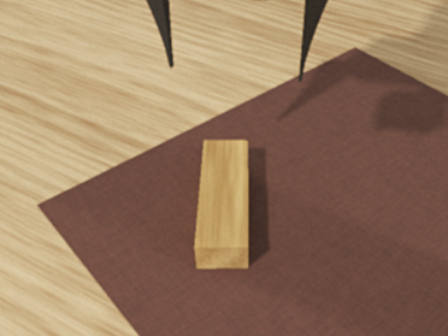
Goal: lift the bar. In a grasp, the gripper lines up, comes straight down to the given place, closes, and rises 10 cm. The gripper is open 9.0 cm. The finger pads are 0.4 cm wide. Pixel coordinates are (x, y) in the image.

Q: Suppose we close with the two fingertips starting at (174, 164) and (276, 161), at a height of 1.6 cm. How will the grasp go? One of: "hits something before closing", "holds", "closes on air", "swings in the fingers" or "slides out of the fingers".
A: holds
